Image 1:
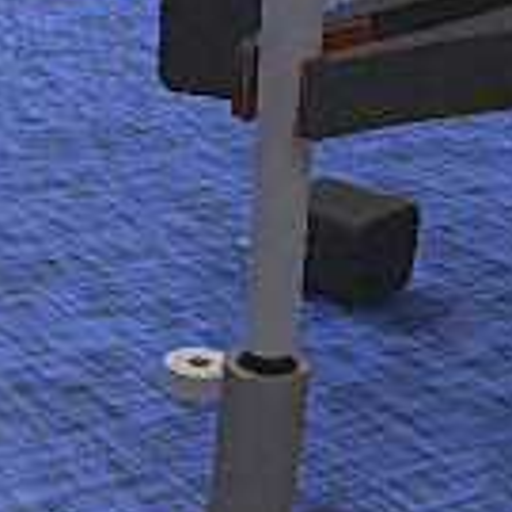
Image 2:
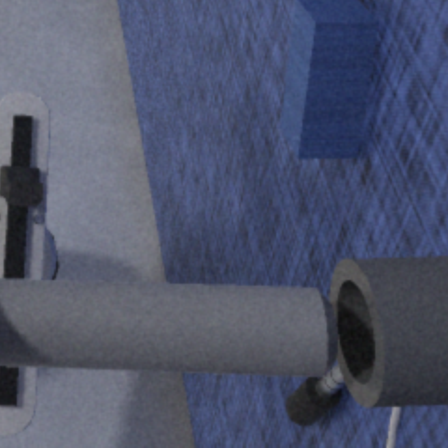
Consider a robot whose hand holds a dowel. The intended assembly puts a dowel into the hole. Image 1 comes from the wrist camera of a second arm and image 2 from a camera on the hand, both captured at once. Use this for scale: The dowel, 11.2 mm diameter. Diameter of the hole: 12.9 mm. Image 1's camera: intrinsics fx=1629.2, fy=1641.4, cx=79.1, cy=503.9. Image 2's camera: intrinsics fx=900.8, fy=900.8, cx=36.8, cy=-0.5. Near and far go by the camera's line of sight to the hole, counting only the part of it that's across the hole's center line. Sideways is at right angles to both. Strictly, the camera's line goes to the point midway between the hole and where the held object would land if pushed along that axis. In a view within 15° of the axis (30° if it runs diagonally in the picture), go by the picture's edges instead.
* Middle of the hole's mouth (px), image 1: (267, 362)
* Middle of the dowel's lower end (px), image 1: (269, 350)
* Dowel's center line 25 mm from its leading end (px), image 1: (276, 240)
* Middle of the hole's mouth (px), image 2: (354, 331)
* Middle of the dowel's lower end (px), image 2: (330, 332)
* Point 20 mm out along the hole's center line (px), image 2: (204, 336)
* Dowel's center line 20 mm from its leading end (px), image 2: (177, 327)
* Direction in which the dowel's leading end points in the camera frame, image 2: [1.00, 0.00, -0.08]
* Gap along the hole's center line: 3.0 mm
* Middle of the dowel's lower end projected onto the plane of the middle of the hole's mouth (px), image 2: (352, 331)
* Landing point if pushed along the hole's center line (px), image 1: (267, 364)

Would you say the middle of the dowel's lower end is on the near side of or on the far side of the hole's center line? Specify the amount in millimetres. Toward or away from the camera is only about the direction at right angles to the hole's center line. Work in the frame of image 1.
0.7 mm to the near side

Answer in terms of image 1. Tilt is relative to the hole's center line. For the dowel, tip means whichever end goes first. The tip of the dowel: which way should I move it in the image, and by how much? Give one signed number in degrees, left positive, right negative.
2°

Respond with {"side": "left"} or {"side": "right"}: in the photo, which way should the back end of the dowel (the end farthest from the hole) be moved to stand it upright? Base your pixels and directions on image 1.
{"side": "right"}

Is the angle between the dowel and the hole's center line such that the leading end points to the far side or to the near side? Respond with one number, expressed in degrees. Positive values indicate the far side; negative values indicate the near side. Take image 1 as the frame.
6

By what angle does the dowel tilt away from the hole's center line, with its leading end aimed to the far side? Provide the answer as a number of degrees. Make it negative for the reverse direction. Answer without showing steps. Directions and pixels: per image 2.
-6

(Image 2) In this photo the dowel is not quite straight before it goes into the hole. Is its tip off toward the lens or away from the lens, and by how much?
Toward the lens, 6°

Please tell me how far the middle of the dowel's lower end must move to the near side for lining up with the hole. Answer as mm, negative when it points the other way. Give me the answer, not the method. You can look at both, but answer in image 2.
0.7
